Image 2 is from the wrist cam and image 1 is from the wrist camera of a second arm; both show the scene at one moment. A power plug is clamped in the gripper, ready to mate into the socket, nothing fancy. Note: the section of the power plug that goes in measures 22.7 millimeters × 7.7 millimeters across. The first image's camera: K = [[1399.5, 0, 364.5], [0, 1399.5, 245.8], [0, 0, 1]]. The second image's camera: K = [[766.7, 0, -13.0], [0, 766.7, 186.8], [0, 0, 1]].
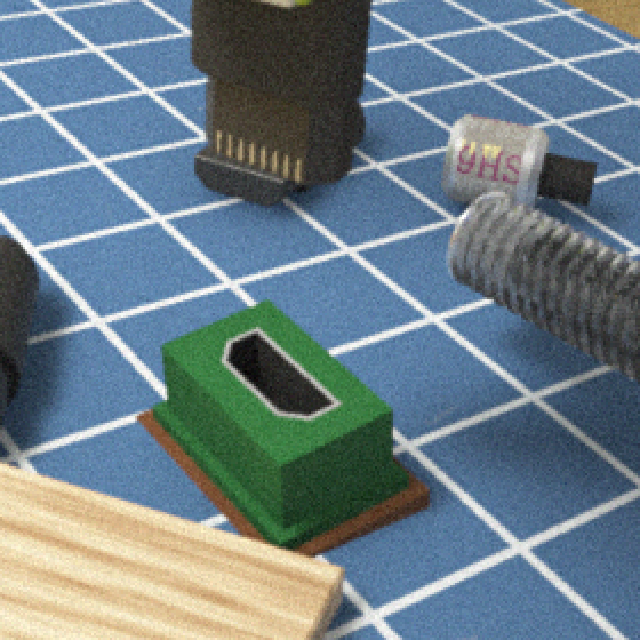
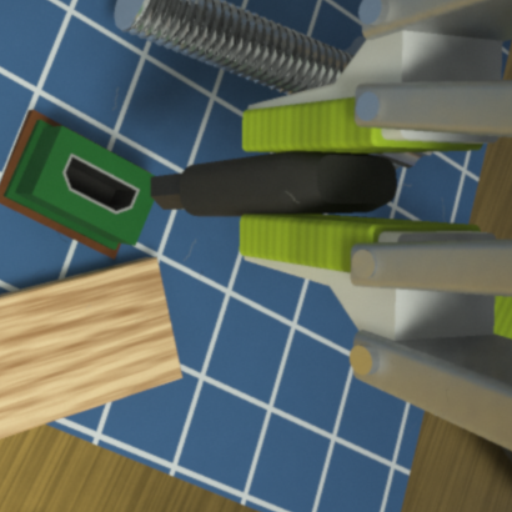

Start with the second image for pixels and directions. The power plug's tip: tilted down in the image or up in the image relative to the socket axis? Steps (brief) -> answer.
Tip at [189, 193]
30 mm back along its center line: [280, 186]
If it were straight, that would be at [273, 197]
The difference has a component of 11.7 px up in the image
At about 4.88 px/mm, that's 11.7 / 4.88 = 2.4 mm
Its back end leans asin(2.4 / 30) = 5° that way, so its tip points down in the image
Final answer: Down
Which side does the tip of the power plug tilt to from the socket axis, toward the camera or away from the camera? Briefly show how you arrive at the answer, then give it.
If it were straight, the power plug would be seen about 33° from end-on
It's seen about 37° from end-on
Its back end leans 37 - 33 = 4° away from the camera, so its tip points toward the camera
Final answer: Toward
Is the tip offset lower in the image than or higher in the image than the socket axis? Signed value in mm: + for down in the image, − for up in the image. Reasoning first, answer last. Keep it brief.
Tip at [189, 193], socket at [99, 186]
Gap along the axis ≈ 43.2 mm
Pushed straight in, it lands at [106, 190]
Its miss has a component of 2.9 px down in the image
Scale that way ≈ 3.4 px/mm
Offset = 2.9 / 3.4 = 0.9 mm
Final answer: 0.9
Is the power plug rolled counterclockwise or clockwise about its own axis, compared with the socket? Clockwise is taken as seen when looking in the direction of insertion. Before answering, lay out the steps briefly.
Across its tip, its midline runs from [189, 177] to [190, 209]
Matched to the socket, that would run from [194, 179] to [184, 208]
So it's rolled about 24° counterclockwise
Final answer: Counterclockwise
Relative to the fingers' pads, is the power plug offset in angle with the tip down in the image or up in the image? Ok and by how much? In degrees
5 degrees down
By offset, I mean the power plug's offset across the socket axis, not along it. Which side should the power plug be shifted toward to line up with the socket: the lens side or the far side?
the lens side
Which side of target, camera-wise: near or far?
Far.
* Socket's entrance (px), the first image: [273, 376]
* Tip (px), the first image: [271, 159]
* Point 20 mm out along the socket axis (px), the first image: [268, 278]
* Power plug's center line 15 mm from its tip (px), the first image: [276, 66]
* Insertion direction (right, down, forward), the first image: [0.00, 0.82, 0.57]
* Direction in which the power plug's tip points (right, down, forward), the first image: [-0.09, 0.84, 0.54]
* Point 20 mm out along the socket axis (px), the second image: [133, 188]
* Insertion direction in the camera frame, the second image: [-0.32, -0.02, 0.95]
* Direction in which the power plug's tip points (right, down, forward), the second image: [-0.37, 0.06, 0.93]
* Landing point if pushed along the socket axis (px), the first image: [282, 383]
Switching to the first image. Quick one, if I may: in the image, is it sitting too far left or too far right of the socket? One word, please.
right
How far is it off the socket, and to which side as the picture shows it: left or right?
1.4 mm to the right
